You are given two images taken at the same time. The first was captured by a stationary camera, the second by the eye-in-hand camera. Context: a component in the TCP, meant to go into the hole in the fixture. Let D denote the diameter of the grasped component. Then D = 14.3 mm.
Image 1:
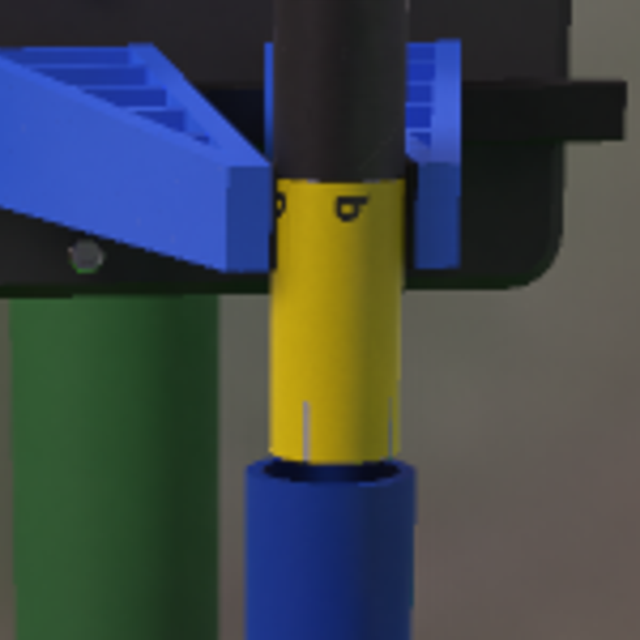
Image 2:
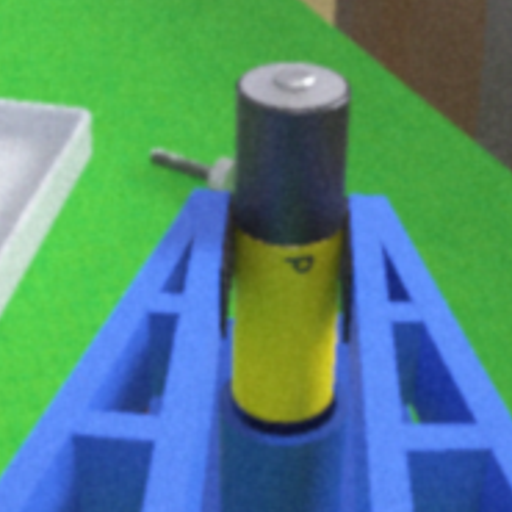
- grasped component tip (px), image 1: [333, 453]
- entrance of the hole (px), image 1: [331, 469]
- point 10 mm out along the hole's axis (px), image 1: [332, 380]
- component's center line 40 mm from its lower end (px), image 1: [340, 85]
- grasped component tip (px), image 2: [282, 390]
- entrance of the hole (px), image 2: [283, 401]
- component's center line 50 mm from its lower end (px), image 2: [293, 84]
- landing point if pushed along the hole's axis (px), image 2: [282, 399]
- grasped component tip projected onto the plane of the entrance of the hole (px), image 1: [333, 470]
